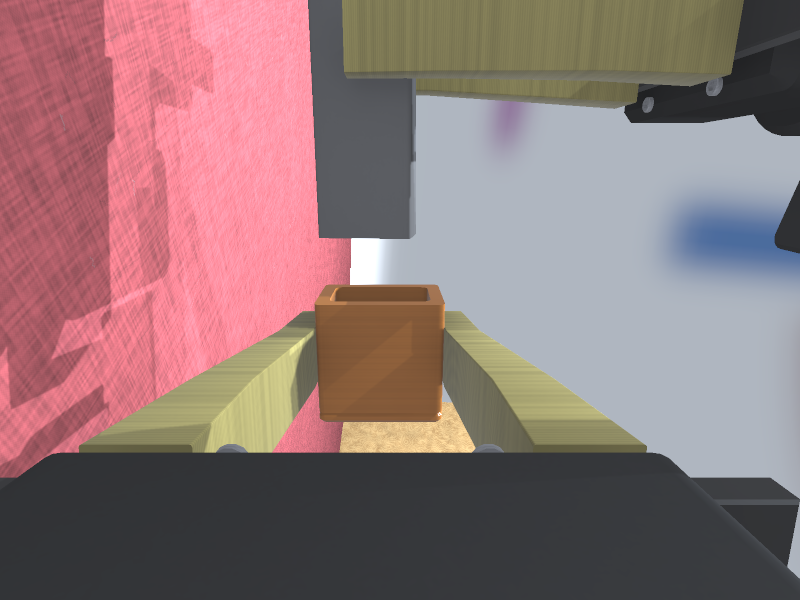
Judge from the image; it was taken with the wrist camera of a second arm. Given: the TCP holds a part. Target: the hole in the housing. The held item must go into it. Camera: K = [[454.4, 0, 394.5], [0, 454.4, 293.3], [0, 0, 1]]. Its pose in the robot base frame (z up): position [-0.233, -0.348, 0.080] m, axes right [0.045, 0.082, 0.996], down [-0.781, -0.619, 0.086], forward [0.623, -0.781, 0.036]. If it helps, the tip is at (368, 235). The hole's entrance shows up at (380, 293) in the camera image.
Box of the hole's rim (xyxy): [328, 287, 431, 301]
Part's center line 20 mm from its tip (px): (367, 173)
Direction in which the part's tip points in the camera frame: [0.01, 0.97, 0.23]
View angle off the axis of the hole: 75°
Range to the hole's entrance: 14.9 cm
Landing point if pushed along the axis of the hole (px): (369, 287)
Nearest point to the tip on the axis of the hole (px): (380, 239)
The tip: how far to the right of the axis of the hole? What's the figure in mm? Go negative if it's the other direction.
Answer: -3.8
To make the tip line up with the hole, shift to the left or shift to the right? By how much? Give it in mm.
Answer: Right, 3.8 mm
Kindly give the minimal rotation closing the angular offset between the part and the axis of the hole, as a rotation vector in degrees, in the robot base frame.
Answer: [0, 0, 1]
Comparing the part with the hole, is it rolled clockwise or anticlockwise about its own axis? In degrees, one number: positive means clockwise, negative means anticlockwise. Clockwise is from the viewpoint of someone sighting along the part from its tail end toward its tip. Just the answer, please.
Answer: 9
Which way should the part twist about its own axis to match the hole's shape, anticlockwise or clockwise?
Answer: Anticlockwise
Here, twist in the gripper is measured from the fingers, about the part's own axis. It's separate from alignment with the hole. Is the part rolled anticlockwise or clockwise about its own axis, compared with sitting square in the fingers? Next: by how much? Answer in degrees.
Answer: Clockwise, 9°
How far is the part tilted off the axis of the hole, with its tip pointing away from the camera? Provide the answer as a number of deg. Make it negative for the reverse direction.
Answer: -1
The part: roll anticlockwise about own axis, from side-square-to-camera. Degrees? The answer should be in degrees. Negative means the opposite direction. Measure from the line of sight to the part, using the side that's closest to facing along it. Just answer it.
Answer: -12
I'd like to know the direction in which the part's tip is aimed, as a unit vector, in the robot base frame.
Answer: [-0.62, -0.78, 0.10]
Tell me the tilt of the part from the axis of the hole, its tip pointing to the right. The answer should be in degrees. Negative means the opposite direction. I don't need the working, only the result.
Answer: 0
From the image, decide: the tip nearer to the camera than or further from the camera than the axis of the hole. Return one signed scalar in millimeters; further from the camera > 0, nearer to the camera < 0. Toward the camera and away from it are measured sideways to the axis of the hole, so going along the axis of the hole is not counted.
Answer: 8.6
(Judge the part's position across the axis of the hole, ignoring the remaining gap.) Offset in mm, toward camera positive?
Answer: -8.6 mm
